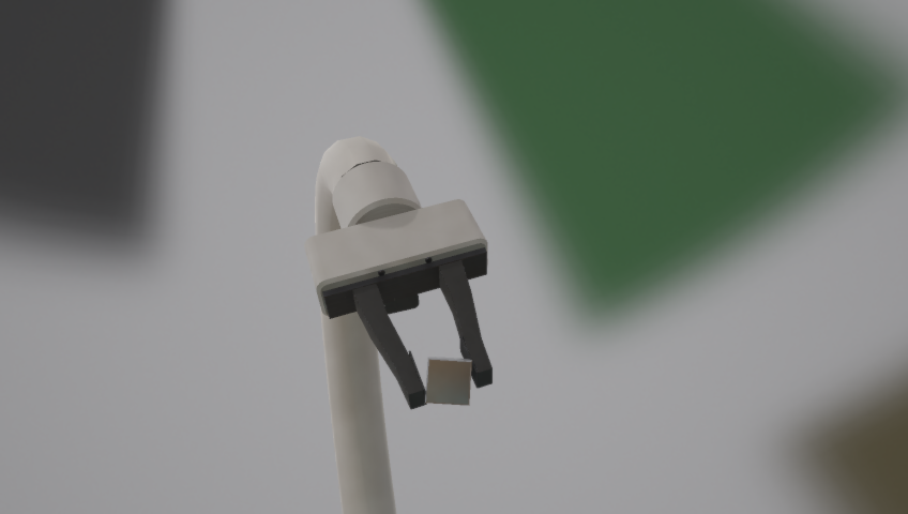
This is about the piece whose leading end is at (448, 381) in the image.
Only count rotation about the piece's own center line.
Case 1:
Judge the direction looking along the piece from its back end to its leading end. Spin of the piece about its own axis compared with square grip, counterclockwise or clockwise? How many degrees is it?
20° counterclockwise
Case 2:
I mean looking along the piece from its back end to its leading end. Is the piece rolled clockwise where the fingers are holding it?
no
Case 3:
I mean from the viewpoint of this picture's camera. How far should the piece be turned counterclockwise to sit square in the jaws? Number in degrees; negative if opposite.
20
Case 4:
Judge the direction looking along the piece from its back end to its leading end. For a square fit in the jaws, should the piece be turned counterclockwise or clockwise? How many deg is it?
20° clockwise
